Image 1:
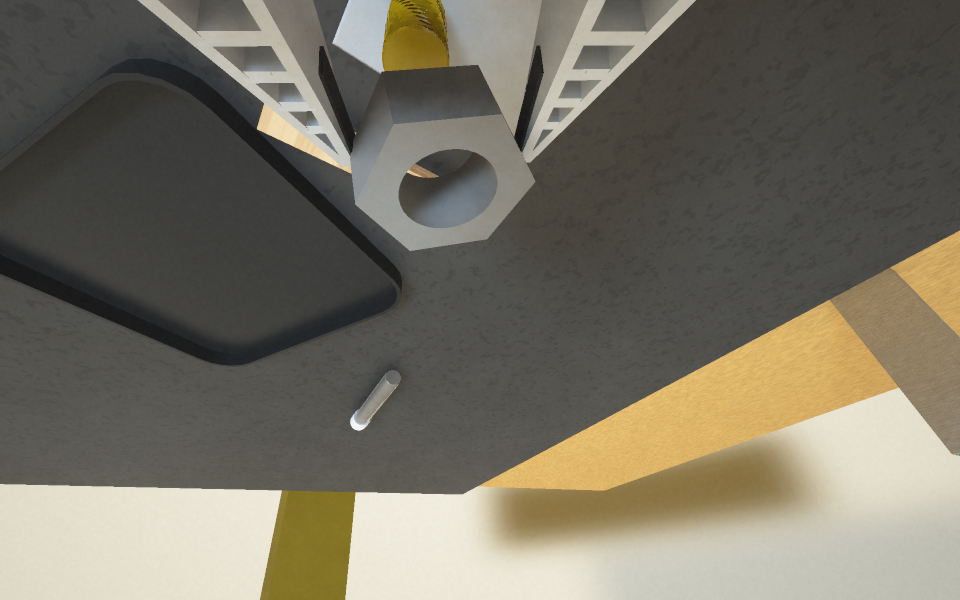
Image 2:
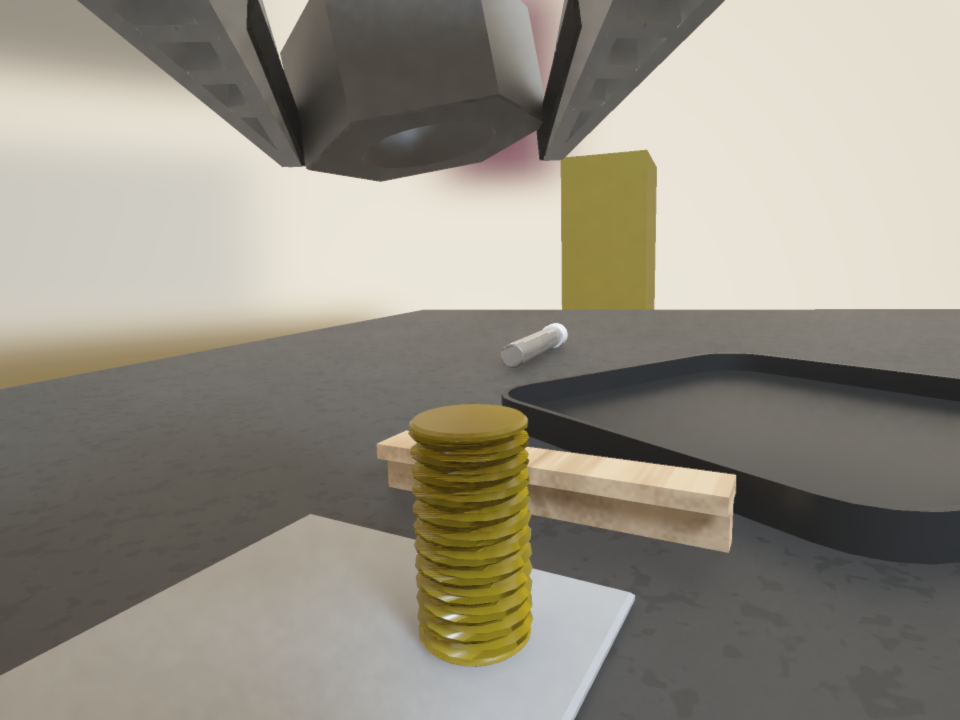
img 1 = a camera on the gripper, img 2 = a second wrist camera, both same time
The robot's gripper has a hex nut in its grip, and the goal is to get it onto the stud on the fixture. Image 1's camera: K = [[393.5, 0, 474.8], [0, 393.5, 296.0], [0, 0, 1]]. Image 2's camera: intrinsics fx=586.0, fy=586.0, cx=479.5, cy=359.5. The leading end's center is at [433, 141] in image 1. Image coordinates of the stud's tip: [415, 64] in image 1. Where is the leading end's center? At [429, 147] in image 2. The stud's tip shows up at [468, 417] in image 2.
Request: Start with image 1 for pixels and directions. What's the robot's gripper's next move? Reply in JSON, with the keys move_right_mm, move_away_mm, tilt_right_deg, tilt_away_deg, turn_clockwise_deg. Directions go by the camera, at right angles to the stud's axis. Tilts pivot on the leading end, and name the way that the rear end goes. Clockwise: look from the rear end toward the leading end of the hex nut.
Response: {"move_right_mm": -4.5, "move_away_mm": 1.0, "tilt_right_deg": -10, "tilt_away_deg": -4, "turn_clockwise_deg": 0}
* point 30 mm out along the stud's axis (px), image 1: [414, 117]
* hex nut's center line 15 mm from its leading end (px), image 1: [447, 186]
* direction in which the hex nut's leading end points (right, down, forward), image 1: [-0.24, -0.82, 0.52]
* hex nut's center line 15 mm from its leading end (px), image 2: [407, 44]
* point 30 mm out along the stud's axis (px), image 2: [462, 229]
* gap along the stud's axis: 42.1 mm
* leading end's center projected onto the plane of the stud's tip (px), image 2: [440, 419]
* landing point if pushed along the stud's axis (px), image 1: [431, 61]
